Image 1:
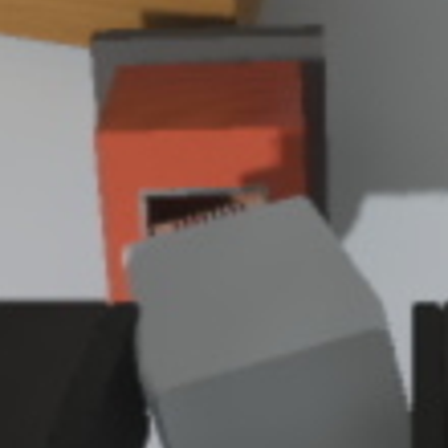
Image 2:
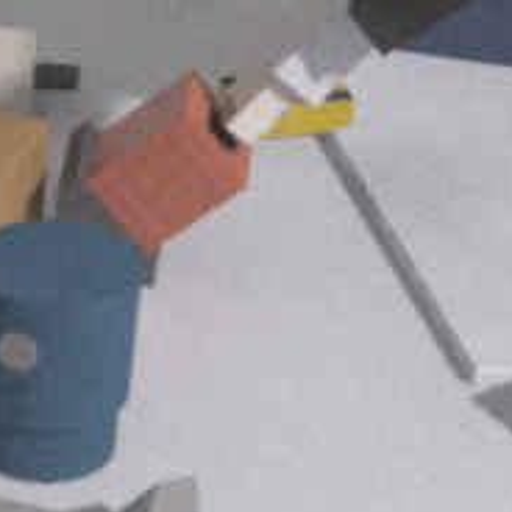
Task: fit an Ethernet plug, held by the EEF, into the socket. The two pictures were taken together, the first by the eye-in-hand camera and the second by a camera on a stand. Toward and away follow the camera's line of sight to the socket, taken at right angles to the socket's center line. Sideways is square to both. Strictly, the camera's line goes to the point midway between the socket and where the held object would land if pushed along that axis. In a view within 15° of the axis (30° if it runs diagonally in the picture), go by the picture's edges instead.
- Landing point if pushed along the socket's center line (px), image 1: (216, 234)
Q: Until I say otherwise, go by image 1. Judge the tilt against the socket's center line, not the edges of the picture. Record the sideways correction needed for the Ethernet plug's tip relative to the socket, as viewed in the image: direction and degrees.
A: Right, 6.8°
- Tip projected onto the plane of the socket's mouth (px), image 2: (223, 128)
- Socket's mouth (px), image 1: (204, 224)
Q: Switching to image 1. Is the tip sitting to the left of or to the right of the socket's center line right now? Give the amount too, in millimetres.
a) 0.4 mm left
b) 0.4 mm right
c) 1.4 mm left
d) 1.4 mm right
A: d
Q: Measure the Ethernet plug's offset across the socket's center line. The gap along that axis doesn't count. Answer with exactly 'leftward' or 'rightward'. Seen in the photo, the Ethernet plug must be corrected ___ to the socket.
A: leftward
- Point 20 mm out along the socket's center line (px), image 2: (299, 72)
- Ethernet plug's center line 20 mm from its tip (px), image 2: (302, 53)
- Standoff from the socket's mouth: 2.0 mm
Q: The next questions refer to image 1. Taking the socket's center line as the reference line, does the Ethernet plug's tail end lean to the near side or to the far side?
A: Near side
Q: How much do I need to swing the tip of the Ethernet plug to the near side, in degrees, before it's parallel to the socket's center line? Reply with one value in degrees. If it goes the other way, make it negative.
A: +9.1
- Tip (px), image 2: (231, 123)
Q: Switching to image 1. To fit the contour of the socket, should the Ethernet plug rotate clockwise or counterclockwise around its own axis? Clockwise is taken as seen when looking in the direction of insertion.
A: Clockwise
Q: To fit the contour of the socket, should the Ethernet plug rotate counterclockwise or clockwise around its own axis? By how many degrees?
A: 11.8 deg clockwise
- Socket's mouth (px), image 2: (219, 127)
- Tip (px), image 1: (215, 241)
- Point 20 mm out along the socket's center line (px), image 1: (194, 304)
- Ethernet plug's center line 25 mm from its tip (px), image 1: (243, 309)
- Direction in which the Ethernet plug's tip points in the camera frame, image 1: [-0.22, -0.28, 0.93]
